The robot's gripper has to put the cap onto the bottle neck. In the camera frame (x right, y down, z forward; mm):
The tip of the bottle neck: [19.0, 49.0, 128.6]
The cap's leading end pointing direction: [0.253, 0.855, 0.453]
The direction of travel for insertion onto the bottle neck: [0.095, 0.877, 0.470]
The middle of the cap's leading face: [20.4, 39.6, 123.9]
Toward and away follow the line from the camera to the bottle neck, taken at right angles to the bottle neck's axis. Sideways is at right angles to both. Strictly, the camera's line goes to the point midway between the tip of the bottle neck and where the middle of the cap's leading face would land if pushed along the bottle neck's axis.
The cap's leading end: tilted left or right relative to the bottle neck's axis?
right
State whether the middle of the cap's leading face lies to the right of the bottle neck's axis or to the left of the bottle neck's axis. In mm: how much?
2.3 mm right
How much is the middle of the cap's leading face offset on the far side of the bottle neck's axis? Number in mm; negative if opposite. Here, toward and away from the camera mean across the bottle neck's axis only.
0.6
